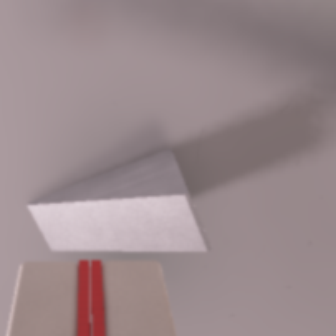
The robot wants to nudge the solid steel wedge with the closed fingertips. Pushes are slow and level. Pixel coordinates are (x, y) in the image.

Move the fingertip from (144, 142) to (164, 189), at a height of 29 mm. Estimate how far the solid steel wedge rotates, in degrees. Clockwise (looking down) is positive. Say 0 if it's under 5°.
15

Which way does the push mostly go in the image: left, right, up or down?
down
